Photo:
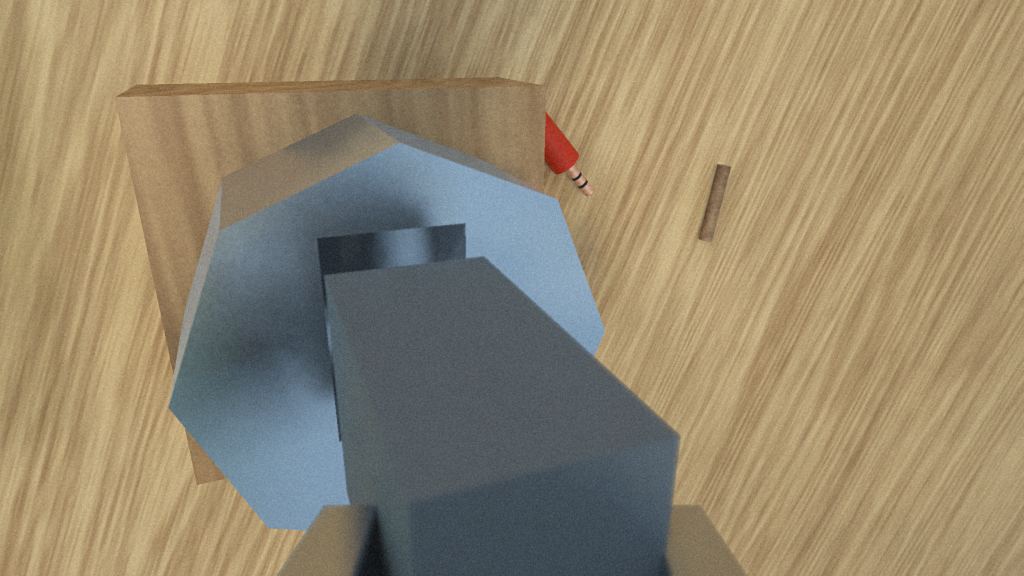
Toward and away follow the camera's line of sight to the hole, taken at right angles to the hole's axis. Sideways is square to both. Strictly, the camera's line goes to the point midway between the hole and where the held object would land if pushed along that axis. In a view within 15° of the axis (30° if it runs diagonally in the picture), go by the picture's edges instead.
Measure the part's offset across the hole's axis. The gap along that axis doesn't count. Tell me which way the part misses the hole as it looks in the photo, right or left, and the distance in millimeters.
Left, 1.5 millimeters
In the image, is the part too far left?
Yes
